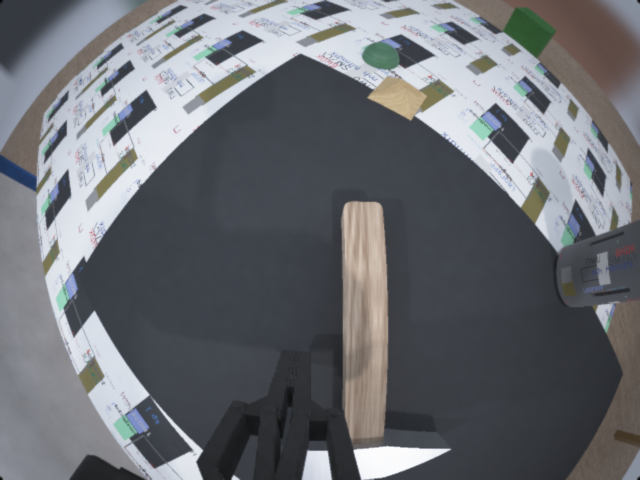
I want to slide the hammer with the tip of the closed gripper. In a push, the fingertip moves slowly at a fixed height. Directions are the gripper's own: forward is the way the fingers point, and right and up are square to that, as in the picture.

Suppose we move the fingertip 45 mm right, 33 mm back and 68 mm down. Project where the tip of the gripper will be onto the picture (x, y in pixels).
[361, 456]

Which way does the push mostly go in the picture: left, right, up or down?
down

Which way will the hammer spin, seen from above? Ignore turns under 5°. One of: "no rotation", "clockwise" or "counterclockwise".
no rotation
